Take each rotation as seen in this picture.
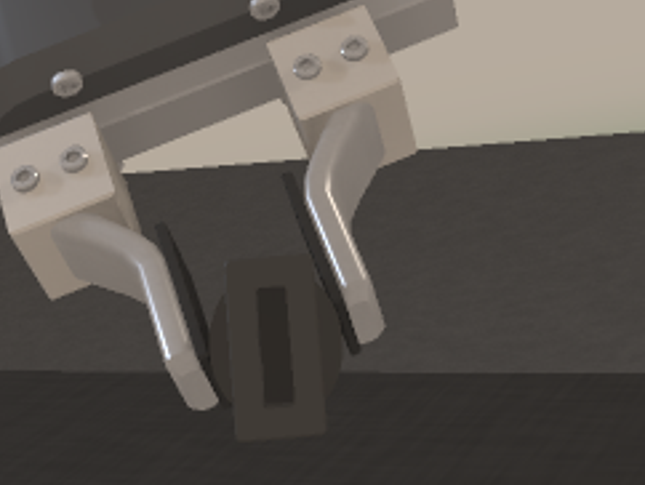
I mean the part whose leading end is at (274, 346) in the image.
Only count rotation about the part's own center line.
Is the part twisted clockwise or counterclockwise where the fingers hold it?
Clockwise
